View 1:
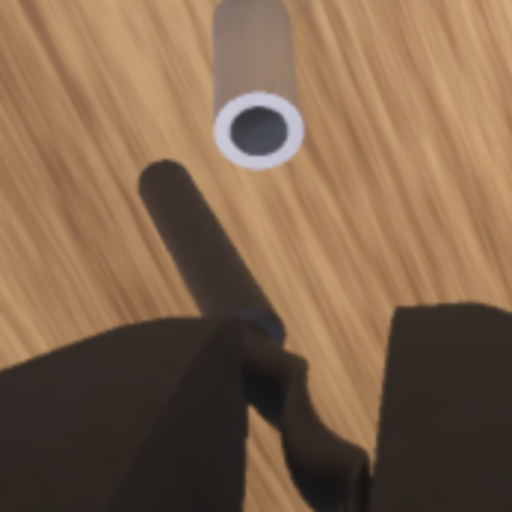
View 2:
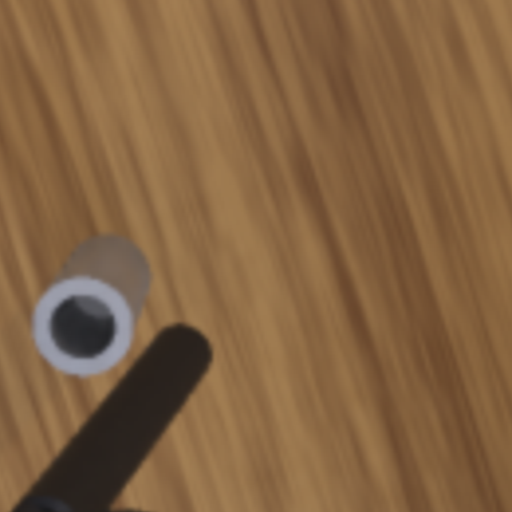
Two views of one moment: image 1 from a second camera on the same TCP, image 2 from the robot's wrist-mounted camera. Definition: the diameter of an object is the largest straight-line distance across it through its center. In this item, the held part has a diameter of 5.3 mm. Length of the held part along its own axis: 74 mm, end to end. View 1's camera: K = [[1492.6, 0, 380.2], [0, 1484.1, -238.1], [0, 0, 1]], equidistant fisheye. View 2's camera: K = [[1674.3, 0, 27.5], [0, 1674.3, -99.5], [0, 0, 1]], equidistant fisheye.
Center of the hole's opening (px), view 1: [258, 131]
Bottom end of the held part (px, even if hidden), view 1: [163, 182]
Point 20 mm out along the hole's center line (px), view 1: [267, 243]
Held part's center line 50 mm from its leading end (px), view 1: [321, 453]
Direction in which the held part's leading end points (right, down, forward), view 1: [-0.34, -0.10, 0.94]
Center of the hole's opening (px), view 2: [82, 326]
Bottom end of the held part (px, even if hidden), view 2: [183, 350]
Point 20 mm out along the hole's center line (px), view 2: [55, 380]
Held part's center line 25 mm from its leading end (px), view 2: [84, 480]
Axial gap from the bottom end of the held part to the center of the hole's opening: 8.9 mm
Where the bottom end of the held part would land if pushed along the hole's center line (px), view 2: [188, 328]
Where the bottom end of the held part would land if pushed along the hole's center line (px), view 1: [164, 135]
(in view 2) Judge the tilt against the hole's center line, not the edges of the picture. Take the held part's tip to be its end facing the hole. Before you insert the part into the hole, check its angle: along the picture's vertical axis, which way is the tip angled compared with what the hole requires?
Up
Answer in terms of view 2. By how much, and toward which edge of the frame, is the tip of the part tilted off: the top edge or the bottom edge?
9° toward the top edge
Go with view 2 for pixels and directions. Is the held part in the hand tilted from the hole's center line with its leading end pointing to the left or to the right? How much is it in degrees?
Right, 13 degrees
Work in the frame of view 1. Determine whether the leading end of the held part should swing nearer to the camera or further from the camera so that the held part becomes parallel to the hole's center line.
Nearer
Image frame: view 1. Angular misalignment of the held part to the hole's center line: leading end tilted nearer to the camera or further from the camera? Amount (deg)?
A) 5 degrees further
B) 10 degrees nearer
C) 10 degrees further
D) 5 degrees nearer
C
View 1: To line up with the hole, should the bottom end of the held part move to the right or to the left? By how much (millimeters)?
Right, 9.4 mm
